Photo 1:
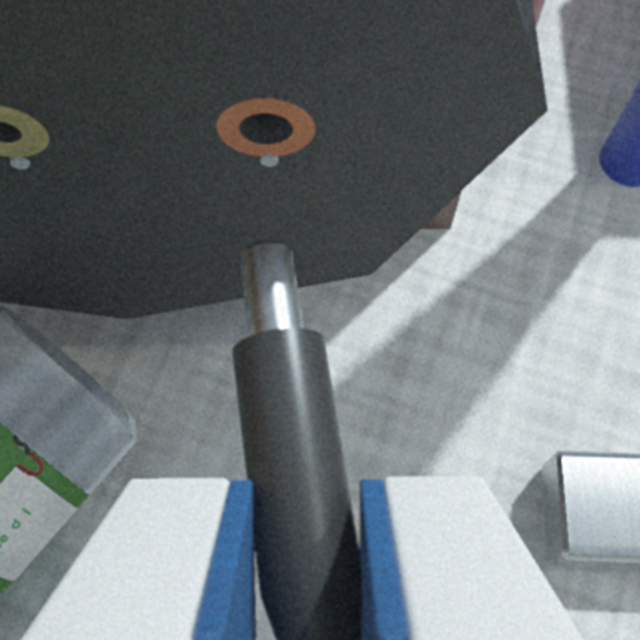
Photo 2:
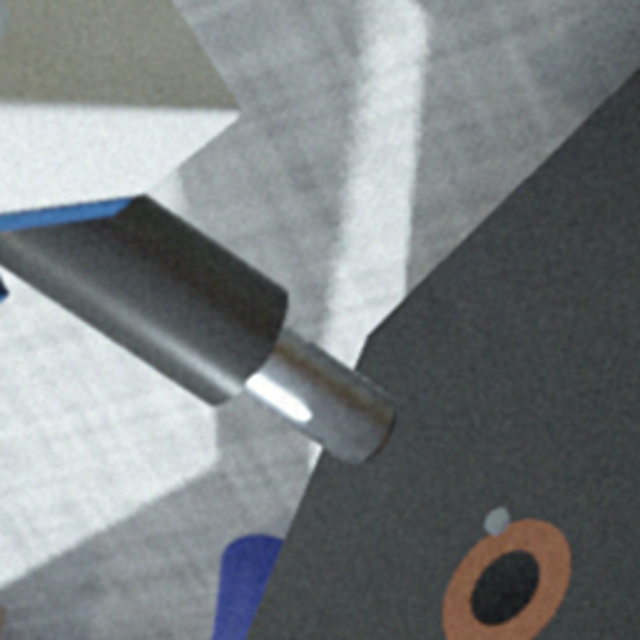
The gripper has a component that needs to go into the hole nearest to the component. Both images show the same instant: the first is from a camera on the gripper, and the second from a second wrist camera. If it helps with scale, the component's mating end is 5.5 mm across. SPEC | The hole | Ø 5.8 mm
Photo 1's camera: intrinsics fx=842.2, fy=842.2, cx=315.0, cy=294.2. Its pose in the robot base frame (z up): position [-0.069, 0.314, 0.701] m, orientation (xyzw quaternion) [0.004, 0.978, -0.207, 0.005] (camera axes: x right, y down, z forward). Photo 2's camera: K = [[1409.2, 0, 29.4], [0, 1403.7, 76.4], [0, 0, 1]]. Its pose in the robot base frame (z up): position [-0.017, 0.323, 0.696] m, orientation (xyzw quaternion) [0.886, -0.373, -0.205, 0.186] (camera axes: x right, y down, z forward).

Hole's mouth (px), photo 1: (266, 129)
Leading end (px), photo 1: (264, 248)
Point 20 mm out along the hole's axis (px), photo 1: (262, 300)
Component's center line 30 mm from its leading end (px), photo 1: (305, 541)
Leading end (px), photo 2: (377, 434)
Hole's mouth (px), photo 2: (505, 587)
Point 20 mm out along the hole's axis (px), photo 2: (293, 404)
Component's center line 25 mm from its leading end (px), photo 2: (72, 229)
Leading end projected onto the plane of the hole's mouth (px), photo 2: (503, 545)
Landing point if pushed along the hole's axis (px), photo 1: (267, 148)
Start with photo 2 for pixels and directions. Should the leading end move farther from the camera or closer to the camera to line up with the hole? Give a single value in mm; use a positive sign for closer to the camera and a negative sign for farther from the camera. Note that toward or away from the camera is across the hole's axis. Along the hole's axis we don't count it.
3
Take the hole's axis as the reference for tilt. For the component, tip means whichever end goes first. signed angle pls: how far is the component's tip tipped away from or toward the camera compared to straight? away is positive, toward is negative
-4°
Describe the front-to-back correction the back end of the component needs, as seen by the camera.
Leaning toward the camera
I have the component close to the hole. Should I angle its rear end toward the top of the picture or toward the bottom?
Top
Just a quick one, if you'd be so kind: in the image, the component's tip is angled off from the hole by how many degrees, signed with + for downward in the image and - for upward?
-7°
